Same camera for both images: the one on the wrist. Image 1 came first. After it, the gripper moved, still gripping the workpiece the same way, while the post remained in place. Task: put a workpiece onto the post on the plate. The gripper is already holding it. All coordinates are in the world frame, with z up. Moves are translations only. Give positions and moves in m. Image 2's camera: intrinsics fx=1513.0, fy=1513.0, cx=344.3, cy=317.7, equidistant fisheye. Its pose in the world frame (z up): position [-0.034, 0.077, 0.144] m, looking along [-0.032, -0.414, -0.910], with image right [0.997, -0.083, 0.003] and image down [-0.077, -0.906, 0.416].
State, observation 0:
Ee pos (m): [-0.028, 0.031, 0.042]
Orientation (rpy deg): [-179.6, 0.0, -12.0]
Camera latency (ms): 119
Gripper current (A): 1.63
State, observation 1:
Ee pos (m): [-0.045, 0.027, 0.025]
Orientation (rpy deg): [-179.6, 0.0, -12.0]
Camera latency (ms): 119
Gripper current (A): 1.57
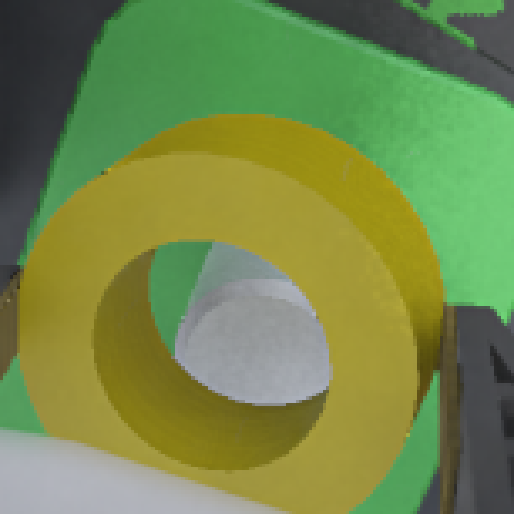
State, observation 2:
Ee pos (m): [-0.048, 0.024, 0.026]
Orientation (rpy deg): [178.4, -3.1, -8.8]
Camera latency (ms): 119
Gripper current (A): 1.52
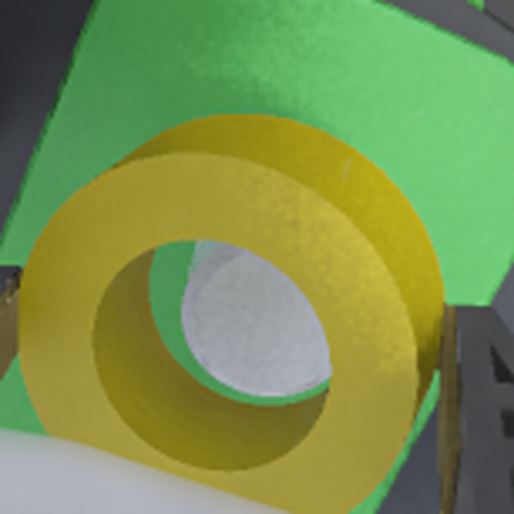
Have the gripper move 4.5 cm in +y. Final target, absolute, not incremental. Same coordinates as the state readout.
[-0.048, 0.069, 0.026]
